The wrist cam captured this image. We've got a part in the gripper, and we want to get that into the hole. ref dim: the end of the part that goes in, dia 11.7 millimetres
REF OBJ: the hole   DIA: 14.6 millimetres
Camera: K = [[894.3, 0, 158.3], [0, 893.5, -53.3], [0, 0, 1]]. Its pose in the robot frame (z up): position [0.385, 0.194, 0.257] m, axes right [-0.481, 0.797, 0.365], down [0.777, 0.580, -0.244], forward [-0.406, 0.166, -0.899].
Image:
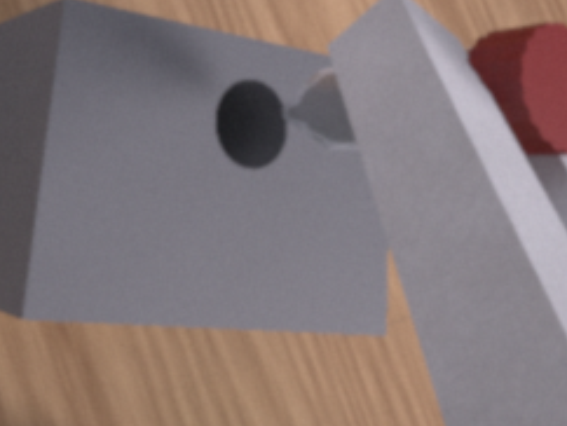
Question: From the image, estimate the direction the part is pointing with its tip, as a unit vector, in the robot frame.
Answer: [0.06, -0.13, -0.99]
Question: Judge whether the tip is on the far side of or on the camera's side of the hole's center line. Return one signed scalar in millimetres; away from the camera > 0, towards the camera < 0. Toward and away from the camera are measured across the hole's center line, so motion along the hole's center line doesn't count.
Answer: 1
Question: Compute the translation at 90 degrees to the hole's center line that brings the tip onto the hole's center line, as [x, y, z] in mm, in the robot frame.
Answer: [1.4, 0.3, 0.0]
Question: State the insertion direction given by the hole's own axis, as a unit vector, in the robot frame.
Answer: [0.06, -0.13, -0.99]
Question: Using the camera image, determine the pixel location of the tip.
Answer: (289, 112)
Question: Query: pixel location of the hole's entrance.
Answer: (252, 123)
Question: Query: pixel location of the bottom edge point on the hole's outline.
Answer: (256, 168)
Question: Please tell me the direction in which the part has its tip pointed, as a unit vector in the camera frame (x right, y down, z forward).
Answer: [-0.49, 0.21, 0.84]
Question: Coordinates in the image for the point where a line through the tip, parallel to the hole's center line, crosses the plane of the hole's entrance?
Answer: (254, 115)
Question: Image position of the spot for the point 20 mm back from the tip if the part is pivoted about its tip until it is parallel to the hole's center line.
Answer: (379, 103)
